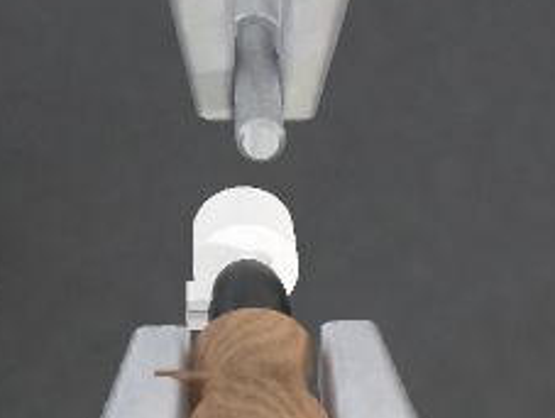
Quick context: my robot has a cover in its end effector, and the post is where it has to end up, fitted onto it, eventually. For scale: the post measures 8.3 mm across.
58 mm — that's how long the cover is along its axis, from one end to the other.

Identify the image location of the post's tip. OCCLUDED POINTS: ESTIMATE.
[261, 143]

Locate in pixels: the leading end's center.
[242, 230]

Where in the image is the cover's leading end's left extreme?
[193, 233]

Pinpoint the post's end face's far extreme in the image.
[261, 158]

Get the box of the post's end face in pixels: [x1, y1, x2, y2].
[243, 127, 278, 158]

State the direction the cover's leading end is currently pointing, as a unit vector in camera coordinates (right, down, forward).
[-0.07, -0.56, 0.83]

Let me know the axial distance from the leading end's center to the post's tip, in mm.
30 mm

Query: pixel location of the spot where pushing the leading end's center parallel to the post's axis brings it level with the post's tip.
[239, 139]

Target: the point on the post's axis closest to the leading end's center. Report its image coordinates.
[266, 234]

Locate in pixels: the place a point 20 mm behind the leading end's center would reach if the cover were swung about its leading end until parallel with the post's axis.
[245, 306]

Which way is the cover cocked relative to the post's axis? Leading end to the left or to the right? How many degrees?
left, 1°

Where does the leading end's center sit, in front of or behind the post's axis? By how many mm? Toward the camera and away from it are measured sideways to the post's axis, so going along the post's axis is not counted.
in front, 1 mm

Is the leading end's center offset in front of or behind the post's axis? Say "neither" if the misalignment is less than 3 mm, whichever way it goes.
neither

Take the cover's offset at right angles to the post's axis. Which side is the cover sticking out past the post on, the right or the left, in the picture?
left
